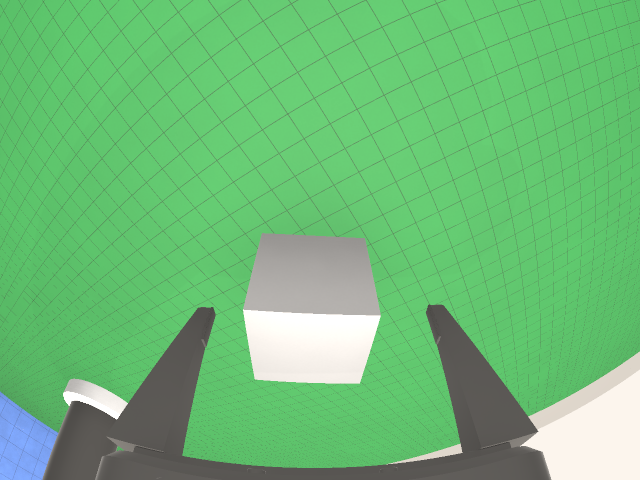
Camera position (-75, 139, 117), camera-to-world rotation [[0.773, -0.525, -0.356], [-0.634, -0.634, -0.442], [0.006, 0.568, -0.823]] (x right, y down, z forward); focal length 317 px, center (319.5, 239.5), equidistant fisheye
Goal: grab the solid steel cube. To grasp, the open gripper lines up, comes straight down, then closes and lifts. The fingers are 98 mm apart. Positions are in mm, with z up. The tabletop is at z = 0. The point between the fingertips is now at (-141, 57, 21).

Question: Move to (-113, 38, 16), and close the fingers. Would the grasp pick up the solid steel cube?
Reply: No

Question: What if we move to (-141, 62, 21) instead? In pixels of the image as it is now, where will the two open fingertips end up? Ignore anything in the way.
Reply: (206, 305) and (422, 303)

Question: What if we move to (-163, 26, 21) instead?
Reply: (235, 357) and (415, 355)

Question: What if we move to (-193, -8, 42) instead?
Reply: (242, 425) and (401, 423)
